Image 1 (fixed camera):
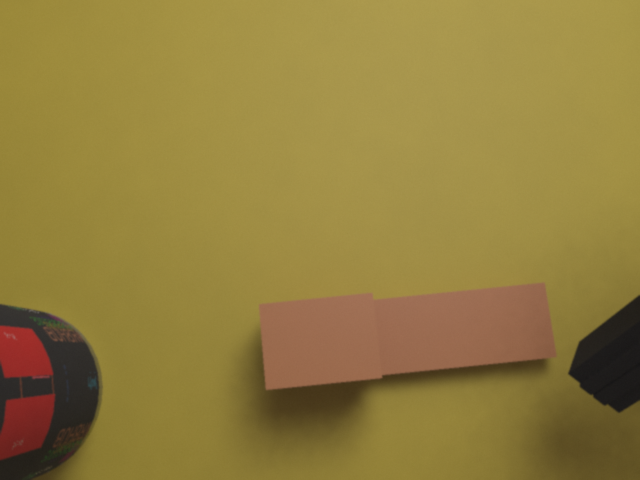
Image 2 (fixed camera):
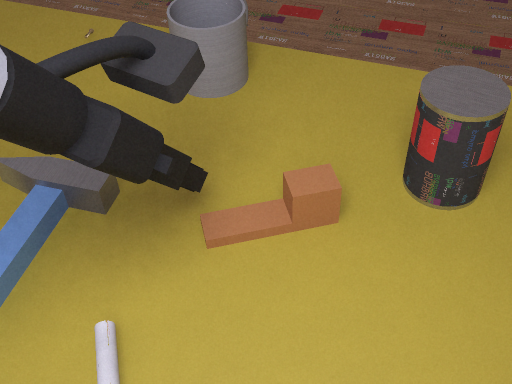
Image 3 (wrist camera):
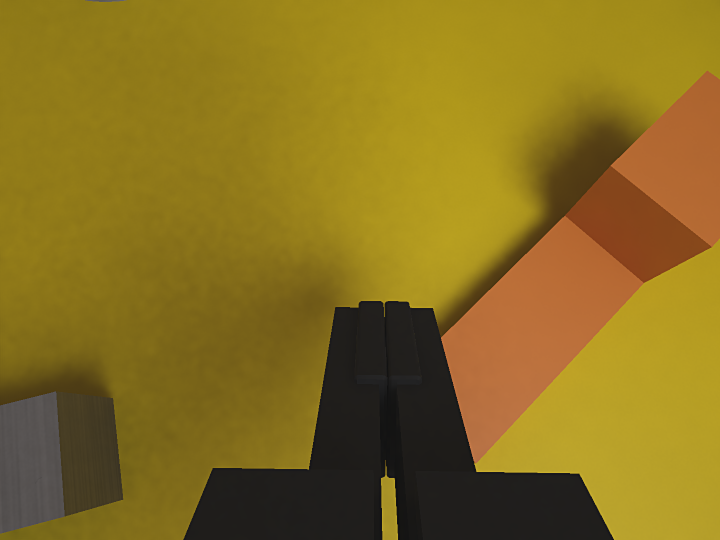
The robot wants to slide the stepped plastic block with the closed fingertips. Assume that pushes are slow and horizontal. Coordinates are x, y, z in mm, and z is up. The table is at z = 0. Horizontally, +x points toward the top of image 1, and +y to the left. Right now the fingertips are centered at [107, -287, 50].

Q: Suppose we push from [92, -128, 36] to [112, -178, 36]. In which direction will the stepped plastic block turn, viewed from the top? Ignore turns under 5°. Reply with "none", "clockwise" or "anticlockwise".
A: none
